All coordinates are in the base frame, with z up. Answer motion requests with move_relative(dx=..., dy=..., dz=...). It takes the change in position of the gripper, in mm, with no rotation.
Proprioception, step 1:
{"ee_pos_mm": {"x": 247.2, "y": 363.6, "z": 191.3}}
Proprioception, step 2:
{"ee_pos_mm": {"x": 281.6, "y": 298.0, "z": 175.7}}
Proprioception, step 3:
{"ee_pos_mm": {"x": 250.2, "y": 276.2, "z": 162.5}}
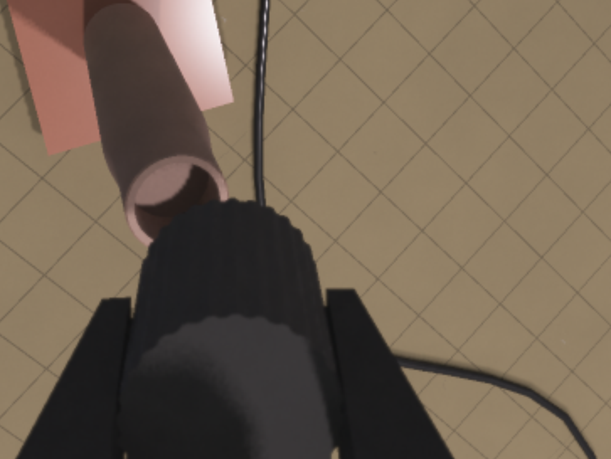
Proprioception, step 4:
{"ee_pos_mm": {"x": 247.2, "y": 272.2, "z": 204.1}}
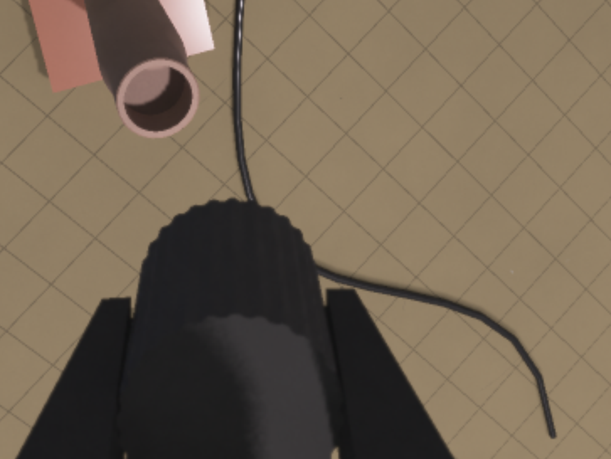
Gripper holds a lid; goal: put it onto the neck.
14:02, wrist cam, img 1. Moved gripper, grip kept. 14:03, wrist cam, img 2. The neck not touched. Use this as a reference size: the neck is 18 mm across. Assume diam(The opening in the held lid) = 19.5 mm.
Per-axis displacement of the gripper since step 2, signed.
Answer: {"x": -34.4, "y": -25.8, "z": 28.4}
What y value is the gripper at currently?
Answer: 272.2 mm
